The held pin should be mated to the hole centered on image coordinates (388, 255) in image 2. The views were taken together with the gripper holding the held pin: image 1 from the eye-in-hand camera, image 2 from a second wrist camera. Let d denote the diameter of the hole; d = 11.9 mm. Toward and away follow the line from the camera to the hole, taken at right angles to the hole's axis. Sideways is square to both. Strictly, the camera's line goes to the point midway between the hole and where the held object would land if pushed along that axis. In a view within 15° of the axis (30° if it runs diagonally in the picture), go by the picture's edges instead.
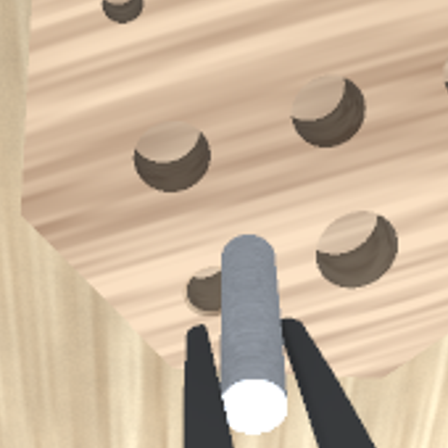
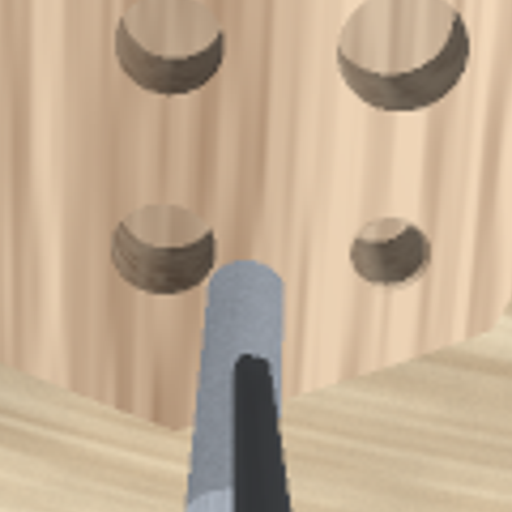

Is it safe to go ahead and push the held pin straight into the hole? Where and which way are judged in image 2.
No. Swing the held pin's tail end 3 deg right and 8 deg closer to the camera, pivoting on its leading end. Move the held pin 21.3 mm right and 12.2 mm farther from the camera. Then slide it straight in.
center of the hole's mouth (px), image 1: [212, 291]
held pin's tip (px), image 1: [248, 258]
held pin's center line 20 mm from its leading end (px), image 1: [250, 314]
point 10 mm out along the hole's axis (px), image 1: [218, 315]
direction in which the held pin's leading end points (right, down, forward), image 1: [0.19, -0.54, 0.82]
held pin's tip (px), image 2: [246, 289]
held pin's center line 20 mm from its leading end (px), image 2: [240, 379]
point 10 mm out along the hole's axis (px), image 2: [394, 284]
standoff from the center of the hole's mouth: 28.5 mm
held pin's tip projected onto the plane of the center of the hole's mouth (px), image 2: [244, 204]
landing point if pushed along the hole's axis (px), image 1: [225, 195]
